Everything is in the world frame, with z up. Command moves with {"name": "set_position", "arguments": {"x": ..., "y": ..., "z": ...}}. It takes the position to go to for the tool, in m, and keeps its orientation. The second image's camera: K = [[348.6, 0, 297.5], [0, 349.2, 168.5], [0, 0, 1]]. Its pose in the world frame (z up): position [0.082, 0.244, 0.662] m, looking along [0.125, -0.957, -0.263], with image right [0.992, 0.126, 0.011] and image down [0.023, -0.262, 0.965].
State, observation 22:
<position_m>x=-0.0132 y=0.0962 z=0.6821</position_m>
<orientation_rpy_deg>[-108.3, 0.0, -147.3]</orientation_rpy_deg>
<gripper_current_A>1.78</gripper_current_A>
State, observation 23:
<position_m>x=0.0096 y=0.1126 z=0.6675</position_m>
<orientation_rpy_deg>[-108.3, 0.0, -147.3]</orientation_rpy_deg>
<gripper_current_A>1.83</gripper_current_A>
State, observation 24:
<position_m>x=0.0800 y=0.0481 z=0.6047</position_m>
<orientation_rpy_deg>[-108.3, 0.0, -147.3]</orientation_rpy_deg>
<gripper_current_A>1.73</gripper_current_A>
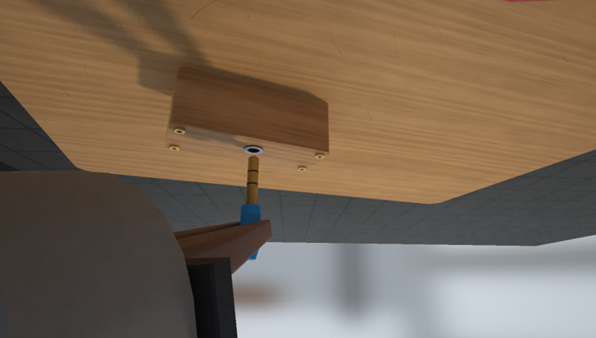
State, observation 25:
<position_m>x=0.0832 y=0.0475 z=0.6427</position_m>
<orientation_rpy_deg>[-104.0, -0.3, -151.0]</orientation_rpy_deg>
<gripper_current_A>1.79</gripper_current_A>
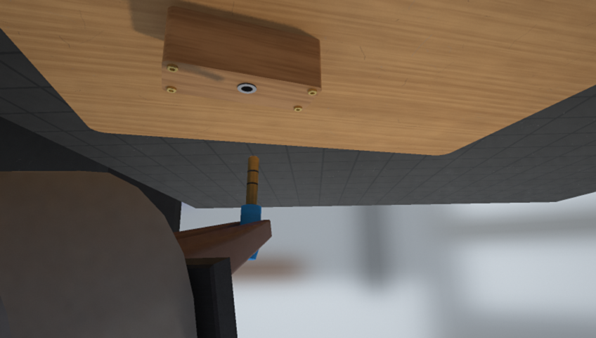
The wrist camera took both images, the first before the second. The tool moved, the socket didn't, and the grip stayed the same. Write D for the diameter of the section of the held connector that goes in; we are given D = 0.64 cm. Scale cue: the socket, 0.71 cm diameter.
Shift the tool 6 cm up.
{"name": "set_position", "arguments": {"x": 0.0832, "y": 0.0475, "z": 0.7027}}
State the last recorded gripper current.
1.79 A
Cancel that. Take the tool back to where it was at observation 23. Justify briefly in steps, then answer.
Now at x=0.0832 y=0.0475 z=0.6427
Move by x=-0.0736 y=0.0651 z=0.0248
x: 0.0832 - 0.0736 = 0.0096
y: 0.0475 + 0.0651 = 0.1126
z: 0.6427 + 0.0248 = 0.6675
So: {"name": "set_position", "arguments": {"x": 0.0096, "y": 0.1126, "z": 0.6675}}
